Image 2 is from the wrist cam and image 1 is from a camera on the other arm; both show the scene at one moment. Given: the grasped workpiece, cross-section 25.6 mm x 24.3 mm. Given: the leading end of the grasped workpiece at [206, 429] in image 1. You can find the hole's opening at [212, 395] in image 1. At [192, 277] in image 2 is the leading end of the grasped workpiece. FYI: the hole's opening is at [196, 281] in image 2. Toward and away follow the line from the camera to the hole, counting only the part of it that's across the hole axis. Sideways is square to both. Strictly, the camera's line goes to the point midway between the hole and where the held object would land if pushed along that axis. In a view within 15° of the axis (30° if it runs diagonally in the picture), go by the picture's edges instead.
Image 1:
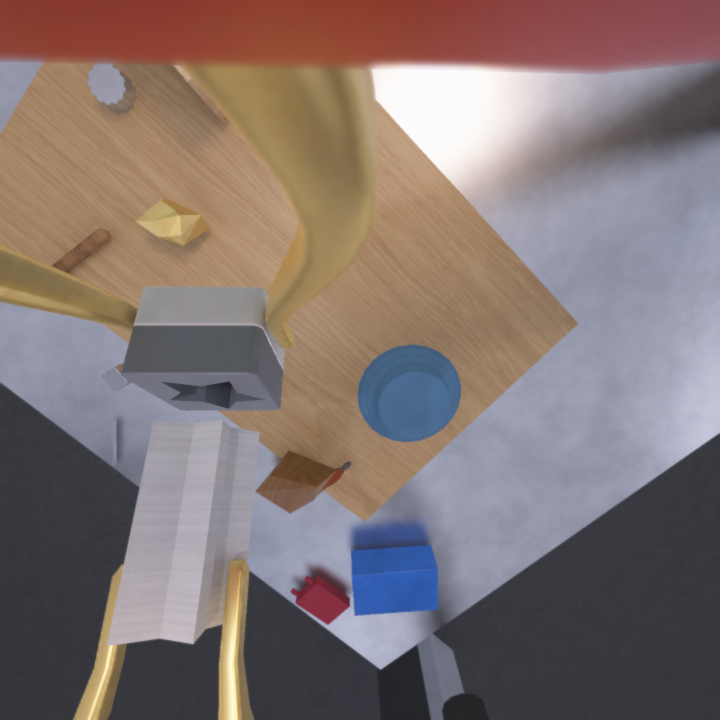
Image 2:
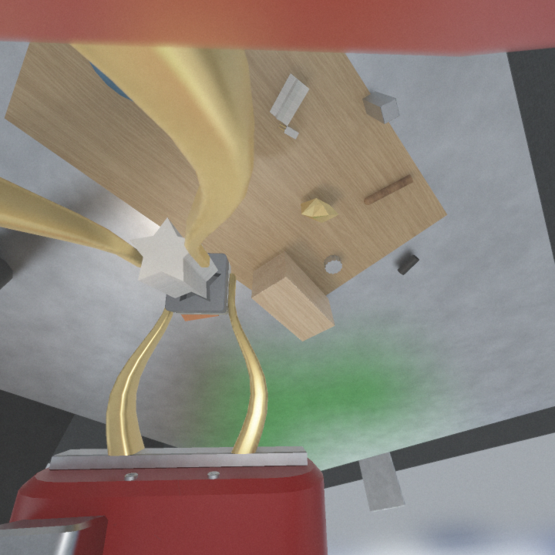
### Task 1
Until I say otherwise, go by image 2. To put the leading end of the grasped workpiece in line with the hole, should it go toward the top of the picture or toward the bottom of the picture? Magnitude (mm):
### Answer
0.0 mm
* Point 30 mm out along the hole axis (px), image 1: [193, 516]
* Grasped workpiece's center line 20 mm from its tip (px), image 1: [193, 513]
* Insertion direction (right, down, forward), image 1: [-0.01, -0.92, 0.39]
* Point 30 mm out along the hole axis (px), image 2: [180, 267]
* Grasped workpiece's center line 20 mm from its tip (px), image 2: [181, 267]
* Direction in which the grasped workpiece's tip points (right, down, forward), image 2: [-0.05, 0.22, 0.97]
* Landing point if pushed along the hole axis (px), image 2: [196, 281]
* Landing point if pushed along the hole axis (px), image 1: [211, 395]
